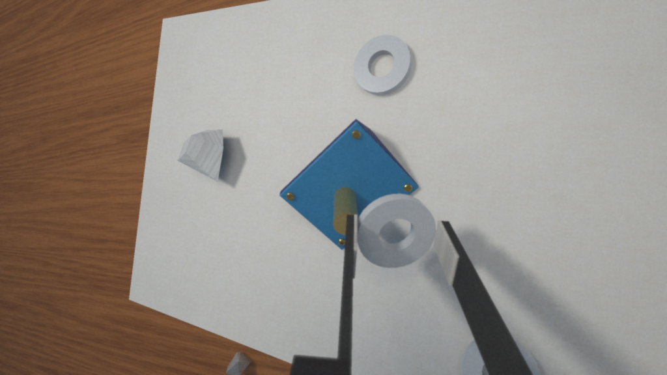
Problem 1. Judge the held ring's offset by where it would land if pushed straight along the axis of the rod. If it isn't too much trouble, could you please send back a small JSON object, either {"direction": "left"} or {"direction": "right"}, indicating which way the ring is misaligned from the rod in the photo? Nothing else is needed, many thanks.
{"direction": "right"}
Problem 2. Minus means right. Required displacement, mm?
25.2 mm
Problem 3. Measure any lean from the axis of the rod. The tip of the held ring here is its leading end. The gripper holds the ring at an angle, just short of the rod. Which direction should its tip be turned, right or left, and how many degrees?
Right, 6 degrees
